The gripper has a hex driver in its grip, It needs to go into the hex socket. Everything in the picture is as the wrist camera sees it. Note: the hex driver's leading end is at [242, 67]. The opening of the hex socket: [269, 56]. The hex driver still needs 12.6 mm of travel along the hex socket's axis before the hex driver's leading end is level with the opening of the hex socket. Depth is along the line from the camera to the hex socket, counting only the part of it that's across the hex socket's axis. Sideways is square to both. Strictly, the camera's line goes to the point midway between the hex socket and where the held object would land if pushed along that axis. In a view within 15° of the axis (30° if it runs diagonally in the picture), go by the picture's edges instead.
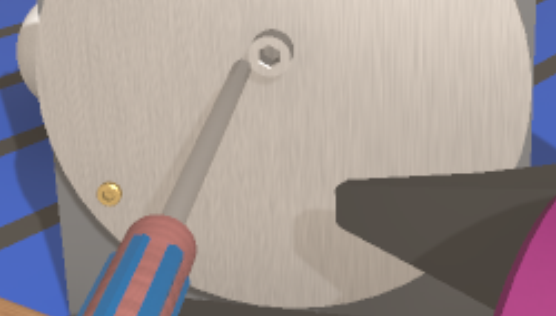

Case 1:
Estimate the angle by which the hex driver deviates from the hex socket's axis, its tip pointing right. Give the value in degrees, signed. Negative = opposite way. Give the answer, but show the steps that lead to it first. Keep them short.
Tip at [242, 67]
50 mm back along its center line: [198, 164]
If it were straight, that would be at [189, 163]
The difference has a component of 8.6 px right
At about 5.59 px/mm, that's 8.6 / 5.59 = 1.5 mm
Its rear end leans asin(1.5 / 50) = 2° that way, so its tip points left
Answer: -2
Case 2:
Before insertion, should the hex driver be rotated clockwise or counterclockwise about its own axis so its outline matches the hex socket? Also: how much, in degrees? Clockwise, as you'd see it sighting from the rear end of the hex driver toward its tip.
Can't tell exactly from this view: somewhere between 17 degrees clockwise and 14 degrees counterclockwise. I'd look again from closer, or from another side.
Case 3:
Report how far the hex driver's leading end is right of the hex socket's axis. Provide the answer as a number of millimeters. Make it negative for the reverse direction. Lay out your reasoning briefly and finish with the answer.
Tip at [242, 67], hex socket at [269, 56]
Gap along the axis ≈ 12.6 mm
Pushed straight in, it lands at [252, 48]
Its miss has a component of 18.2 px left
Scale that way ≈ 4.3 px/mm
Offset = 18.2 / 4.3 = 4.2 mm
Answer: -4.2
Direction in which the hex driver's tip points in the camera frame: [0.04, -0.30, 0.95]
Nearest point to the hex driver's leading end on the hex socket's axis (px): [259, 75]
